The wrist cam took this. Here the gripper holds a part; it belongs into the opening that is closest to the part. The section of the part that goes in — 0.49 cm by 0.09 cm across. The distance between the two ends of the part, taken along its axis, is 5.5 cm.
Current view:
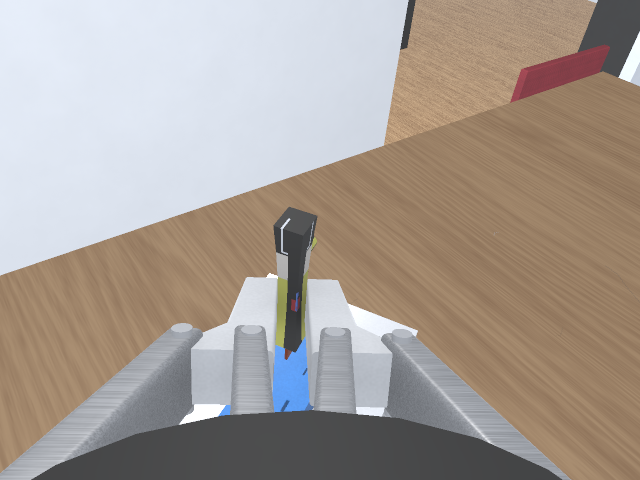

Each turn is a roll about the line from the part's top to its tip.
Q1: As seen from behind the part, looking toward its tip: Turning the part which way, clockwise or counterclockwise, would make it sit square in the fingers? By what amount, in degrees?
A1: Counterclockwise, 25°
